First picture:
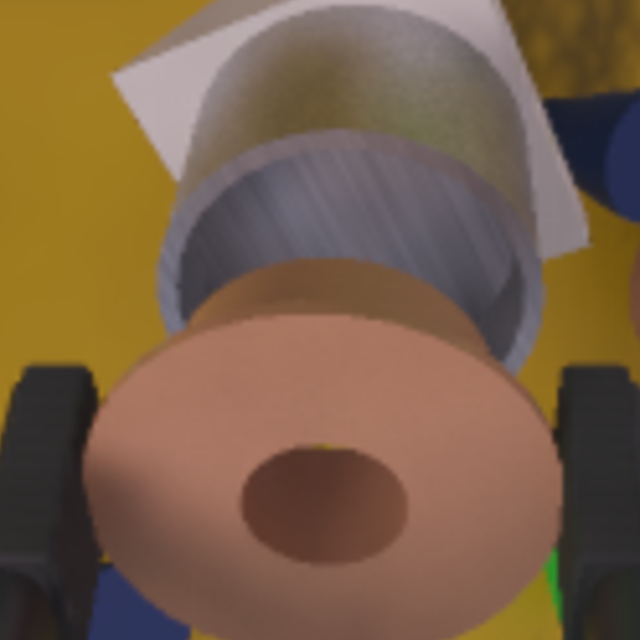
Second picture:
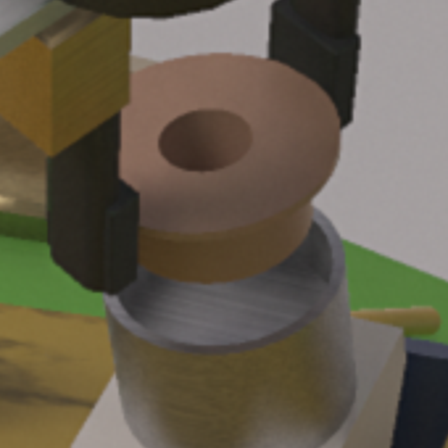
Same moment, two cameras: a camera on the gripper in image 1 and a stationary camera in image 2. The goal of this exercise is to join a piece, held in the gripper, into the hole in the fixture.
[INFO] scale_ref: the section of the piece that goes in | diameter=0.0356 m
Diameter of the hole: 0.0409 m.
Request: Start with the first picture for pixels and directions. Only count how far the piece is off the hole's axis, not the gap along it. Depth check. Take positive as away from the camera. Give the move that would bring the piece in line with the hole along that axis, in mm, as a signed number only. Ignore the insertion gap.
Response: -1.6
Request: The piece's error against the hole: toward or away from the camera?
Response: Away
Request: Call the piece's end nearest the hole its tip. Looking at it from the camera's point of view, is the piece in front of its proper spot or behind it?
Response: behind
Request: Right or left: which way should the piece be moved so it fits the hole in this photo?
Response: right
